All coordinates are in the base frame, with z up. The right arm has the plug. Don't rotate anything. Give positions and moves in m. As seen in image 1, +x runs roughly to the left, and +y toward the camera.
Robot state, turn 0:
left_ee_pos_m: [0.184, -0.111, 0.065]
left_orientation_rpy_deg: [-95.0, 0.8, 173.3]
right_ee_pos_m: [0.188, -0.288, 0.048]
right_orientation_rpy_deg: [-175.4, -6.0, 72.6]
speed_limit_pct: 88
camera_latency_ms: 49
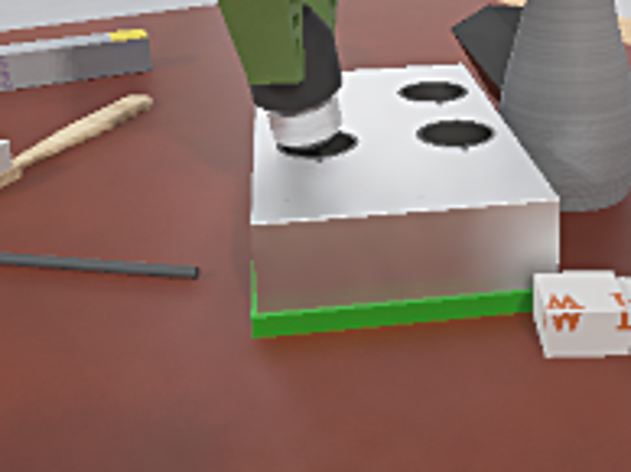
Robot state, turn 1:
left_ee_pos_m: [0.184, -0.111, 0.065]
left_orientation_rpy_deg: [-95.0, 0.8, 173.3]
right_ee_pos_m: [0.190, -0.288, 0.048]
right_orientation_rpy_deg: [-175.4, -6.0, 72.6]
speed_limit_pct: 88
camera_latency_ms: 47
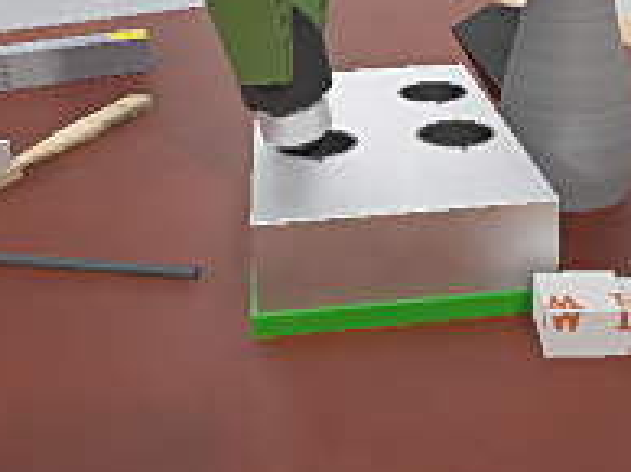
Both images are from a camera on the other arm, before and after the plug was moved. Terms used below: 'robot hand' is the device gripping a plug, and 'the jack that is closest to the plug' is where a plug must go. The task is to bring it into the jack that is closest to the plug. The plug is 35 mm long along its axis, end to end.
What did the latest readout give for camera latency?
47 ms
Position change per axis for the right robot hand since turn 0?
[0.002, 0.000, 0.000]
